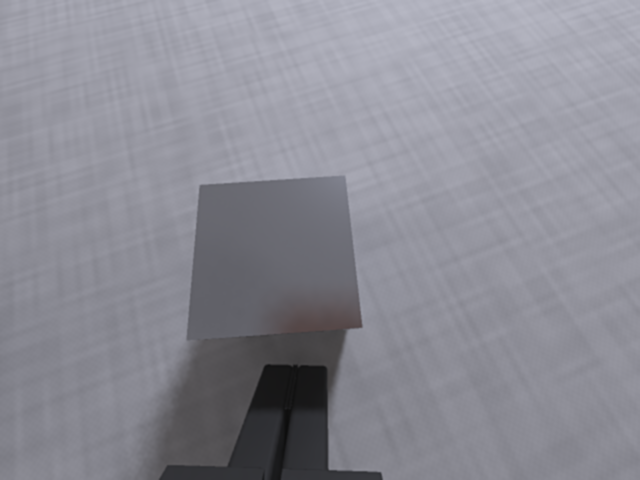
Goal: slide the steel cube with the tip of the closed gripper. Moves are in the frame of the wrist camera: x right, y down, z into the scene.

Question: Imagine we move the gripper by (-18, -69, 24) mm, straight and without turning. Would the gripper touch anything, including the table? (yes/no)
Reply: yes
